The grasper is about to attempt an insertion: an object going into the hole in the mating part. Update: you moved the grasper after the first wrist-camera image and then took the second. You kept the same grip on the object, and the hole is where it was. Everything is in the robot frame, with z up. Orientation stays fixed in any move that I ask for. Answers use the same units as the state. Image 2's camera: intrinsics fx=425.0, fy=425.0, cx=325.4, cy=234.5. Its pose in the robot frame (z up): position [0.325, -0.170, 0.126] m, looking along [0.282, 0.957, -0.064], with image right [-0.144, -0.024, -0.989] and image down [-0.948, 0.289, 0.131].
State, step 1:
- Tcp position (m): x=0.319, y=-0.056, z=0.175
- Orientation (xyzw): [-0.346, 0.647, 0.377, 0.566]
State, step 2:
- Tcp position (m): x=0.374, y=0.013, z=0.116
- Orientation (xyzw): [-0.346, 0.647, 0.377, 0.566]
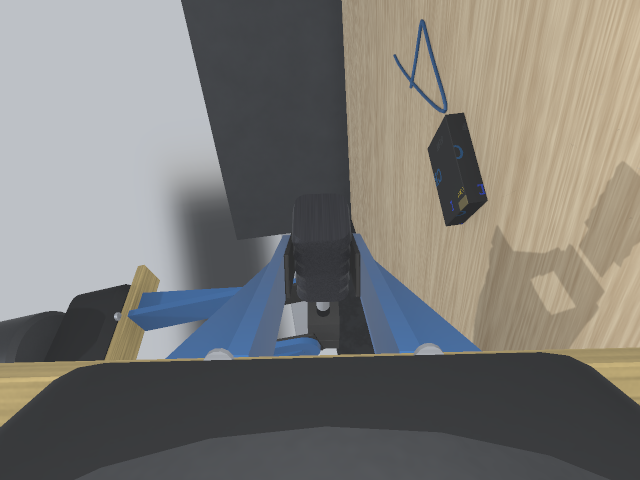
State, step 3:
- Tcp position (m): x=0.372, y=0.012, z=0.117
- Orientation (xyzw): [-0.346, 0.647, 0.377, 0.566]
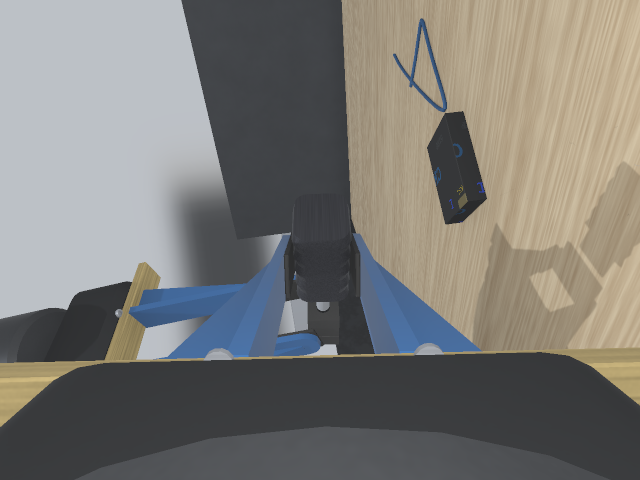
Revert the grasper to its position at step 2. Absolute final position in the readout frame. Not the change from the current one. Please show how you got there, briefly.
Now at x=0.372, y=0.012, z=0.117
Move by x=0.002, y=0.001, z=-0.001
x: 0.372 + 0.002 = 0.374
y: 0.012 + 0.001 = 0.013
z: 0.117 - 0.001 = 0.116
Answer: x=0.374, y=0.013, z=0.116
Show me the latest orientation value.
[-0.346, 0.647, 0.377, 0.566]
